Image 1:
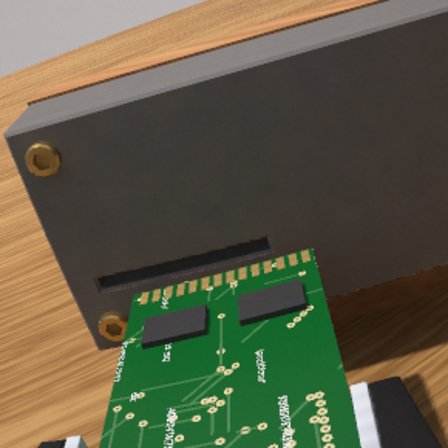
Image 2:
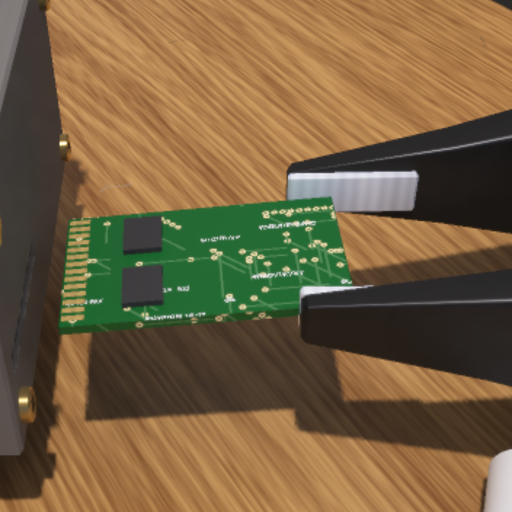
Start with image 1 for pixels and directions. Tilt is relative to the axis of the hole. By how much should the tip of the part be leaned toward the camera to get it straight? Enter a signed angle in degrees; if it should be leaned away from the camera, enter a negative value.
2°
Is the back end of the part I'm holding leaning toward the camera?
Yes.
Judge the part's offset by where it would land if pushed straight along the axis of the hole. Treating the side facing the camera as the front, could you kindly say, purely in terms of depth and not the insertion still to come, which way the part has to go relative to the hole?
Toward the back
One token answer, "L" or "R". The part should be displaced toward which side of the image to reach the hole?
L
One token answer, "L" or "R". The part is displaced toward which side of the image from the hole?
R
